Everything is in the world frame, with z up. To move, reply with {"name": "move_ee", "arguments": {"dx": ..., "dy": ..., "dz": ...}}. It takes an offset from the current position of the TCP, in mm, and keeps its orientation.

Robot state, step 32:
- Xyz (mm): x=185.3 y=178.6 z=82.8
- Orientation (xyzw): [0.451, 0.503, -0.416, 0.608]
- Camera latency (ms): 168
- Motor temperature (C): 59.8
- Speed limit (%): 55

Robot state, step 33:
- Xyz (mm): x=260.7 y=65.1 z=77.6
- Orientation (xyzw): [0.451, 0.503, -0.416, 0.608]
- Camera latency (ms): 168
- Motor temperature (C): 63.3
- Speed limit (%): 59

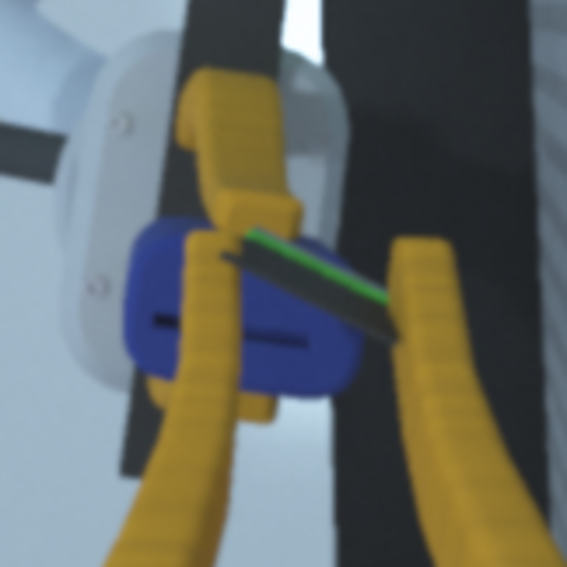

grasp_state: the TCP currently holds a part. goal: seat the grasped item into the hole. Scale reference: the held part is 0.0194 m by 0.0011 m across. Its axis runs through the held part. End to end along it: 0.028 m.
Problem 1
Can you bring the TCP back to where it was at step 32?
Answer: {"name": "move_ee", "arguments": {"dx": -75.4, "dy": 113.5, "dz": 5.2}}
